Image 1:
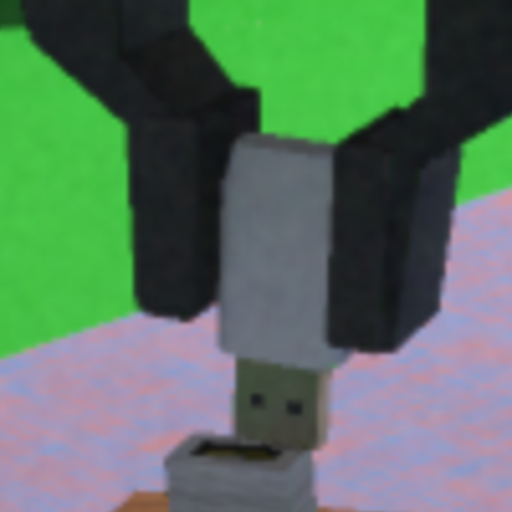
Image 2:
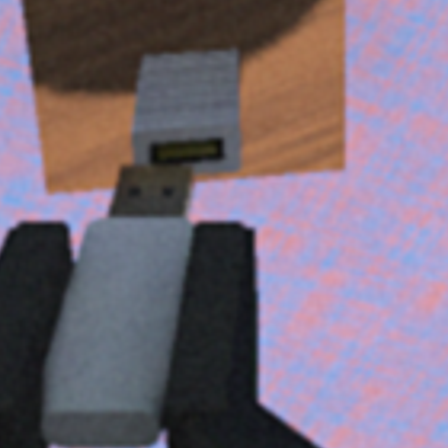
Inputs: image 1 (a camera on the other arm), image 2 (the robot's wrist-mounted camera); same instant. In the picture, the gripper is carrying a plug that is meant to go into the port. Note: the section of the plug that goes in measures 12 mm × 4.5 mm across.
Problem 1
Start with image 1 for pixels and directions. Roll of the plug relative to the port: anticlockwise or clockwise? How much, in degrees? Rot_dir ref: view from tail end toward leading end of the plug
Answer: 0°
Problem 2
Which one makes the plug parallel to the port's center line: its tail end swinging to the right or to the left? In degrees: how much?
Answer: left, 7°
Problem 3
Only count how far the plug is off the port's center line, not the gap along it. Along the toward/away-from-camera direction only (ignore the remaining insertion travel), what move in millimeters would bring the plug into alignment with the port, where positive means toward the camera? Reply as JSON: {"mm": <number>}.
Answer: {"mm": 1.0}
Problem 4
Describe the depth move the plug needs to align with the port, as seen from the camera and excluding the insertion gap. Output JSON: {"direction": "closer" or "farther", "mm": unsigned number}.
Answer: {"direction": "closer", "mm": 1.0}
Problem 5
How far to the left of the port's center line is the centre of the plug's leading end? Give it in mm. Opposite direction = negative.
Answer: -5.6
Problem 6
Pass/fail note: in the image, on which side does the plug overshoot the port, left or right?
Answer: Right
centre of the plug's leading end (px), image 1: (280, 439)
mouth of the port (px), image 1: (238, 451)
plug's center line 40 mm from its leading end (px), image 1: (293, 145)
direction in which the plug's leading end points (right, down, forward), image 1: [-0.04, 0.94, 0.33]
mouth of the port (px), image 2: (186, 151)
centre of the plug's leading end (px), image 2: (158, 173)
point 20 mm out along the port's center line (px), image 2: (180, 253)
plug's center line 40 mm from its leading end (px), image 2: (101, 429)
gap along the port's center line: 0.8 mm
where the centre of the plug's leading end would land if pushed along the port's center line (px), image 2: (158, 169)
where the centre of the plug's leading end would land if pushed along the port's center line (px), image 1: (280, 445)
